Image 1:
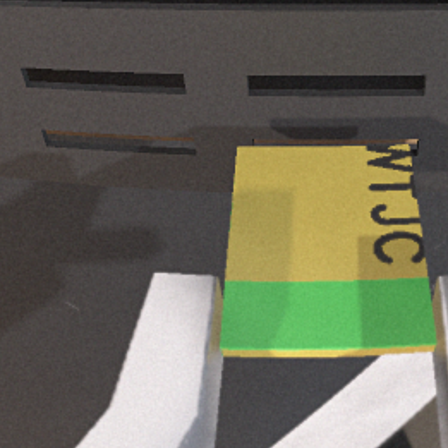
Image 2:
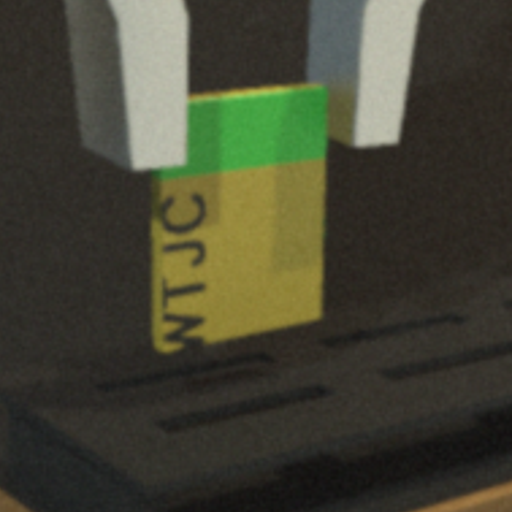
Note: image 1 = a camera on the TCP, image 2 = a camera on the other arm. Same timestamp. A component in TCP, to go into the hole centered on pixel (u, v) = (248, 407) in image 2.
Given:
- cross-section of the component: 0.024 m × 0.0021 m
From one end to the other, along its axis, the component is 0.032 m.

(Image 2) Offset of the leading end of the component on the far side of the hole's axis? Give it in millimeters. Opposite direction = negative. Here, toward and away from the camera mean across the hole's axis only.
5
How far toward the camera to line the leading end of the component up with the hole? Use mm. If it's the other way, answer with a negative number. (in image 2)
5
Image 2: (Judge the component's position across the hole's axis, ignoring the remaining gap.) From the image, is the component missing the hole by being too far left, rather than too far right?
Yes
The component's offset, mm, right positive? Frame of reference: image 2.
-1 mm
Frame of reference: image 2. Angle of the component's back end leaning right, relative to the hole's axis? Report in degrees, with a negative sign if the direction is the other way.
-1.1
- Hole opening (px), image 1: (336, 86)
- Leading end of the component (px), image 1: (323, 150)
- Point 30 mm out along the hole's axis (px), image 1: (339, 257)
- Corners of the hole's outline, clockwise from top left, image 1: (246, 75), (426, 75), (424, 95), (248, 96)
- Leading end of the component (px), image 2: (240, 333)
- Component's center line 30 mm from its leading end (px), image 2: (242, 108)
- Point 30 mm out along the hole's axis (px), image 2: (255, 185)
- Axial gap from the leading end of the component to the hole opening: 8 mm
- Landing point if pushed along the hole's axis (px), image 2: (238, 391)
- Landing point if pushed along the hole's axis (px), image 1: (323, 110)
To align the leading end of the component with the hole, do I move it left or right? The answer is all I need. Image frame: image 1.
Right
